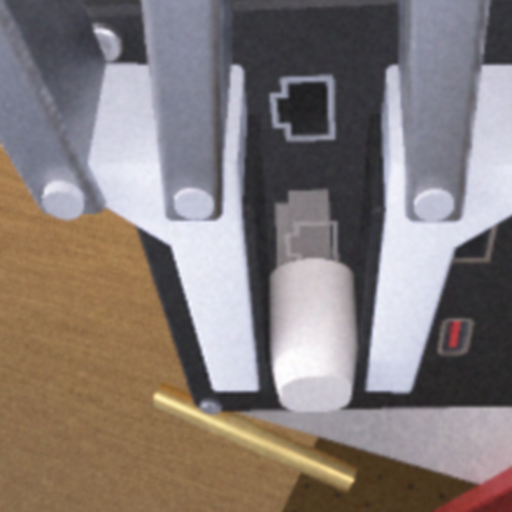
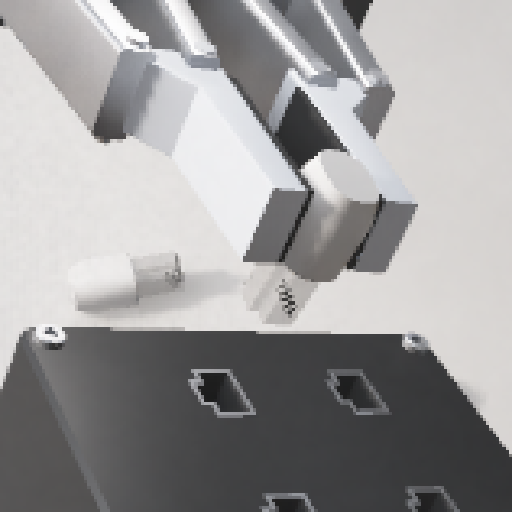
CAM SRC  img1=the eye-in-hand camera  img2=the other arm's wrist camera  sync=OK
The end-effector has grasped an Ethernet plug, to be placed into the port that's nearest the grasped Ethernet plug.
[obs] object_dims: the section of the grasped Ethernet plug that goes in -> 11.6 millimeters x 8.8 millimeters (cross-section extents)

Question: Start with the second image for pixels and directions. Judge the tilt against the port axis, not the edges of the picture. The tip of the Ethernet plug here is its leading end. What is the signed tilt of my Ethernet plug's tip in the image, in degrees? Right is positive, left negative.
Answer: -7°

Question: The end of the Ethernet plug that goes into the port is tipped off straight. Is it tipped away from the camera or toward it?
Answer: away

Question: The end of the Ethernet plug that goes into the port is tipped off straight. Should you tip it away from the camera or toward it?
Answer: toward

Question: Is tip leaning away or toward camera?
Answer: away

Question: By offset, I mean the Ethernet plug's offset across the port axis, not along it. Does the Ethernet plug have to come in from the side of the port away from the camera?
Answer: No
